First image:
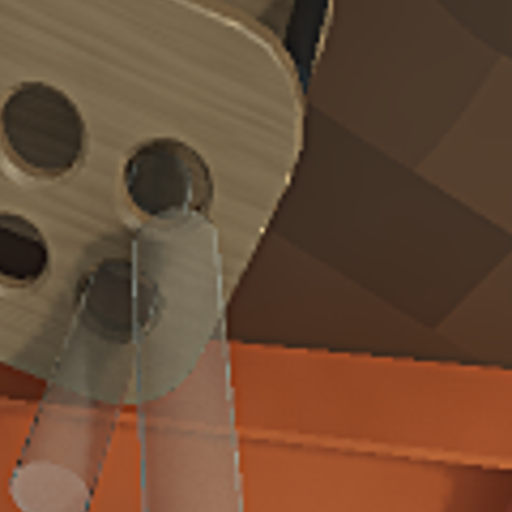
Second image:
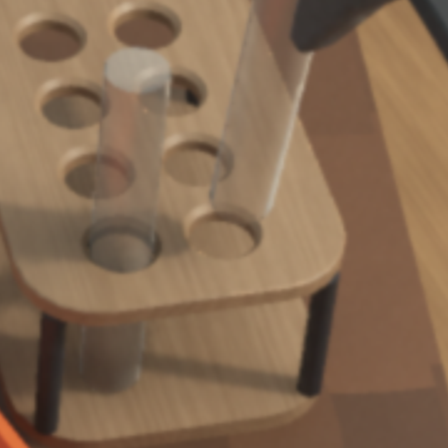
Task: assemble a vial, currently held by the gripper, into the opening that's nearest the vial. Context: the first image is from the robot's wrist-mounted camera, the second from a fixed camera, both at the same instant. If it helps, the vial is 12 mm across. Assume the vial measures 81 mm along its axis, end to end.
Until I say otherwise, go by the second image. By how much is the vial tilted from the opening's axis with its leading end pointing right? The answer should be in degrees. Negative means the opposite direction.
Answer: -3

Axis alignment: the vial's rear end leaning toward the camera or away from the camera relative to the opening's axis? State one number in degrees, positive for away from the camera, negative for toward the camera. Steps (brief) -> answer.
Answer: If it were straight, the vial would be seen about 45° from end-on
It's seen about 30° from end-on
Its rear end leans 45 - 30 = 15° toward the camera, so its leading end points away from the camera
Answer: -15

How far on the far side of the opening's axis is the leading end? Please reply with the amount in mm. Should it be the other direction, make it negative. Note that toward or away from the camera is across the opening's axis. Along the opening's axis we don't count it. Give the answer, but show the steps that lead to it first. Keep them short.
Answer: The second image: leading end at (240,199), opening at (222,230)
The first image: leading end at (173,243), opening at (161,192)
Let g be the gap along the axis, d the offset away from the second image's camera, and s the offset to the right in the second image
s ≈ 2.6 mm
In the second image it looks 6.3 mm out along the axis: 0.71 g + 0.71 d = 6.3
In the first image it looks 4.0 mm across the axis (right is positive): -0.93 d + 0.38 s = 4.0
Solving: g = 12.1 mm, d = -3.2 mm
Answer: -3.2
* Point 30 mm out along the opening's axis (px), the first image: (116,317)
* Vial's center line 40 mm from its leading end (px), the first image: (189,470)
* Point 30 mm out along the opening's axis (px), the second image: (236,116)
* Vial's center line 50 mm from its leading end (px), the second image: (274,59)
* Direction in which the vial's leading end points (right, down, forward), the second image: [-0.03, 0.50, 0.86]
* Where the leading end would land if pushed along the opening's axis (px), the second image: (234,244)
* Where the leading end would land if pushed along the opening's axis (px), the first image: (189,194)

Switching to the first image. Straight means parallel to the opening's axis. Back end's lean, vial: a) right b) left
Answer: a

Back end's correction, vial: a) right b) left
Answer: b
